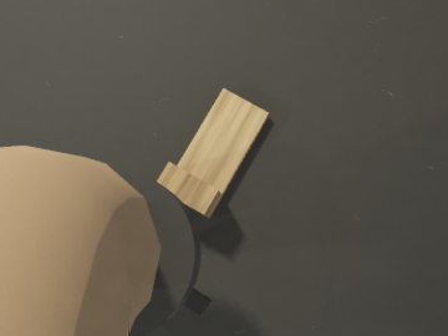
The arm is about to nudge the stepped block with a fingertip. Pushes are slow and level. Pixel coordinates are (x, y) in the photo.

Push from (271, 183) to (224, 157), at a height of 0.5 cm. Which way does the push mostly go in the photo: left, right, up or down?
left

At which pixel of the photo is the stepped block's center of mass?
(205, 167)

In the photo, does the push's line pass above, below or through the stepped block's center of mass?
Above it

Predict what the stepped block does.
It slides, and turns counterclockwise by about 20° (seen from above).
